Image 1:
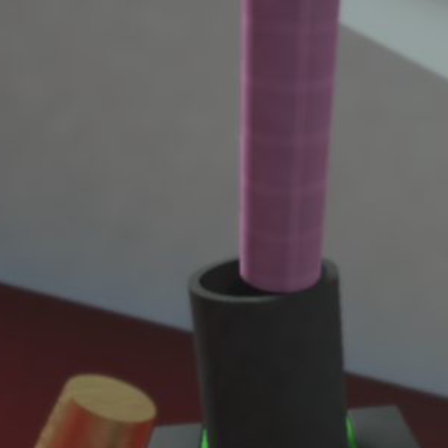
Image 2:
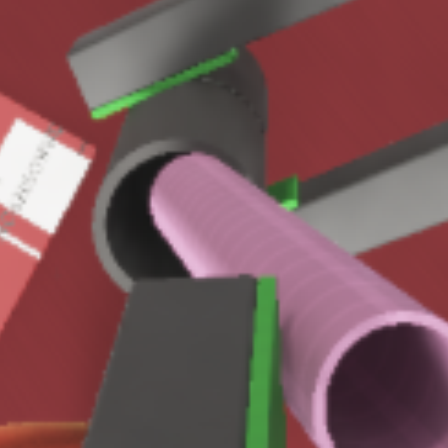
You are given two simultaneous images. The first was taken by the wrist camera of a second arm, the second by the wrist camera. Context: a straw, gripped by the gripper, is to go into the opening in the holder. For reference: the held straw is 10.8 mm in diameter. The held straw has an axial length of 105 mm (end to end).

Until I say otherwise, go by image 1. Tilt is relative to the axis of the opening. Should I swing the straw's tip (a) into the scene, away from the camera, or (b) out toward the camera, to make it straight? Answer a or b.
b
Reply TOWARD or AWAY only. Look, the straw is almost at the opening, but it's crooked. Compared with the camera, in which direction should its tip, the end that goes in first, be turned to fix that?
TOWARD
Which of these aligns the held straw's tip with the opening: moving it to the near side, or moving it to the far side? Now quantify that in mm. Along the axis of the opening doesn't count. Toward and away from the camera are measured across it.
Far side, 3.2 mm
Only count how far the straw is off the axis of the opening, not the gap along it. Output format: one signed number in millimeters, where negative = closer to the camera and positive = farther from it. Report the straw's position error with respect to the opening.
-3.2
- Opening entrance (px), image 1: (263, 274)
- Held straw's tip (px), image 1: (280, 270)
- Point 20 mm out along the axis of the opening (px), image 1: (250, 130)
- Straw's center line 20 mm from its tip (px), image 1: (286, 127)
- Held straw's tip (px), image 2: (195, 199)
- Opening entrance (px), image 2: (179, 224)
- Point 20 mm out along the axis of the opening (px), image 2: (168, 282)
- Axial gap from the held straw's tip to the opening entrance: 1.4 mm
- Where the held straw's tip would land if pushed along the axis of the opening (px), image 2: (196, 196)
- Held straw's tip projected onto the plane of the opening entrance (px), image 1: (281, 280)
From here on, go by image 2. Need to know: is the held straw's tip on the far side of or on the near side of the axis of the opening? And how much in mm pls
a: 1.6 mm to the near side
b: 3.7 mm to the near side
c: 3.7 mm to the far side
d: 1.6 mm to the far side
b
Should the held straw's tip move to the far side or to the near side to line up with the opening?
Far side
